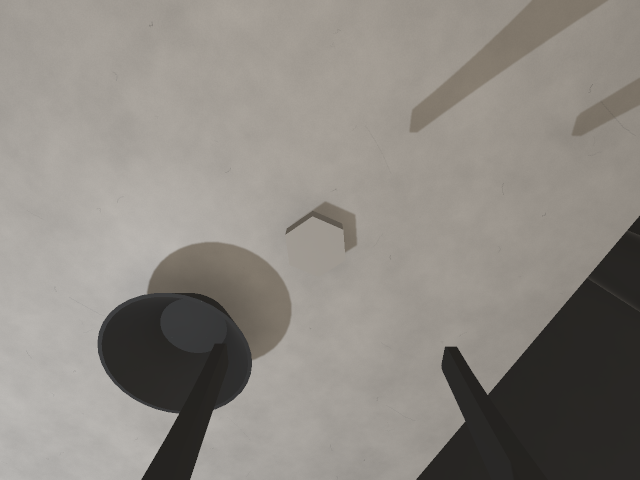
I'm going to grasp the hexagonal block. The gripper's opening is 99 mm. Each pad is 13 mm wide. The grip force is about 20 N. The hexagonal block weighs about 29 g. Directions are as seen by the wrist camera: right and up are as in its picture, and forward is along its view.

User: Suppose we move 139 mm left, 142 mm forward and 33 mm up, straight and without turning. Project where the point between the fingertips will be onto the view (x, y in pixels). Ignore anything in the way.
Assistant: [171, 262]

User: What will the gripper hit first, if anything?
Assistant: Nothing

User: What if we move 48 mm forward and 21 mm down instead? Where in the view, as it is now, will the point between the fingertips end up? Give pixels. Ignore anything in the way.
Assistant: [331, 361]

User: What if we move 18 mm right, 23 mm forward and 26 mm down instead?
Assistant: [366, 388]

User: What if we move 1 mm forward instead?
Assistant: [335, 352]
